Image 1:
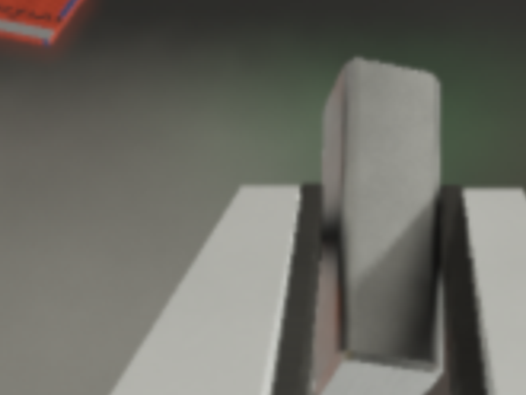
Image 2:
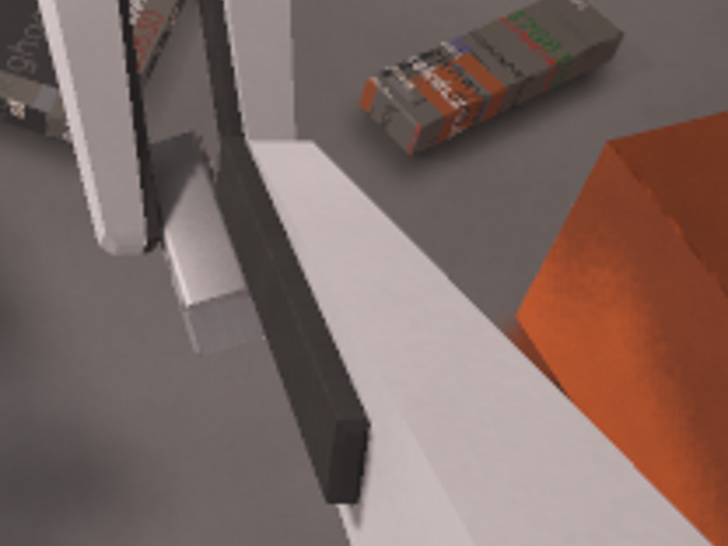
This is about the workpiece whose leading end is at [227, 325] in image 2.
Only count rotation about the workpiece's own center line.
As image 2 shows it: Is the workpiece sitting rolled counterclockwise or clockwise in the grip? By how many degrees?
counterclockwise, 17 degrees
